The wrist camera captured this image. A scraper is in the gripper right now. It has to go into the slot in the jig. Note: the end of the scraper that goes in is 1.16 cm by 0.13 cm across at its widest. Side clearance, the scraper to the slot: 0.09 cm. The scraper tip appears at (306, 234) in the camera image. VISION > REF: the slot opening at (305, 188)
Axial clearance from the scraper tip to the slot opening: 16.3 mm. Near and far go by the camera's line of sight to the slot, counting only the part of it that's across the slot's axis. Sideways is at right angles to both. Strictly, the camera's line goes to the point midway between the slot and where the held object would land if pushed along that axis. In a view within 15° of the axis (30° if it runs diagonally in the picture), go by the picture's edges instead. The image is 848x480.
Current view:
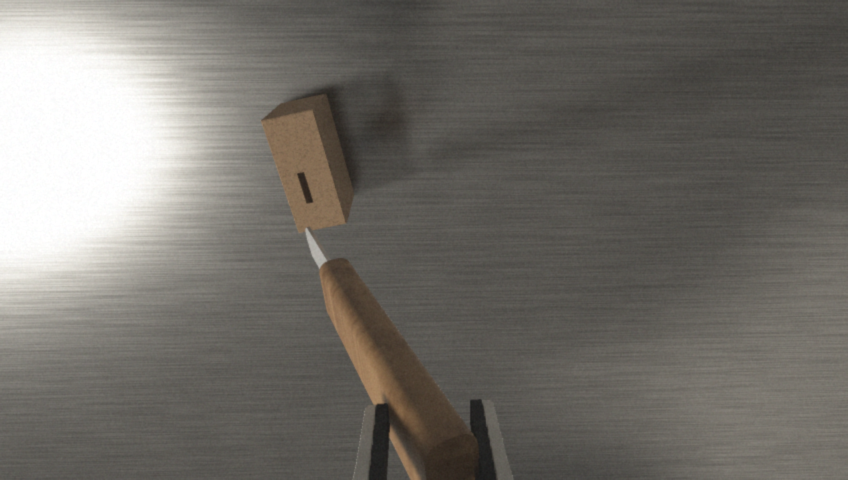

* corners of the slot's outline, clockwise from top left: (296, 173), (304, 171), (313, 202), (306, 203)
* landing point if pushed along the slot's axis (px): (313, 218)
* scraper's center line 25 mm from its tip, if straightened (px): (294, 264)
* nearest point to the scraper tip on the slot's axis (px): (297, 202)
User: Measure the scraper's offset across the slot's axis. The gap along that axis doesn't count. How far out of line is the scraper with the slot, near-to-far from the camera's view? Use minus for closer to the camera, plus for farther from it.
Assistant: +10.7 mm
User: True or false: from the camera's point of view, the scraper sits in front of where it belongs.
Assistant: False
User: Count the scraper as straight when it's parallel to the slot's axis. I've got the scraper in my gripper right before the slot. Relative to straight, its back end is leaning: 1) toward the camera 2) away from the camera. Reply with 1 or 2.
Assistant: 1
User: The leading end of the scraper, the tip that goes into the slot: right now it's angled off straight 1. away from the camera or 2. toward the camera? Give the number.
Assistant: 1
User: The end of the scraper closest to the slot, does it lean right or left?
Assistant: It leans left.
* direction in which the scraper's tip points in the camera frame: [-0.38, -0.32, 0.87]
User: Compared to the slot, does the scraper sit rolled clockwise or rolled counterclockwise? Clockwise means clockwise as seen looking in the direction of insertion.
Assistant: clockwise
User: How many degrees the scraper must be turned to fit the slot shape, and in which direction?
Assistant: 6.3° counterclockwise
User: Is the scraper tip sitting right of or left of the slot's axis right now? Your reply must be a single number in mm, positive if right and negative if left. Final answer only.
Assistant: 8.1
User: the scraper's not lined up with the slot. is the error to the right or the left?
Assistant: to the right
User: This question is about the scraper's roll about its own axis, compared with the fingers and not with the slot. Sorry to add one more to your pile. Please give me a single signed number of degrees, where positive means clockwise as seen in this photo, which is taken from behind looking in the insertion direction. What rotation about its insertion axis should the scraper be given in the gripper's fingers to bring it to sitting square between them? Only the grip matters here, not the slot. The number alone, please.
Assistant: 4.0
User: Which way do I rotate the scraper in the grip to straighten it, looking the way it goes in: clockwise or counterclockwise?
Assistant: clockwise
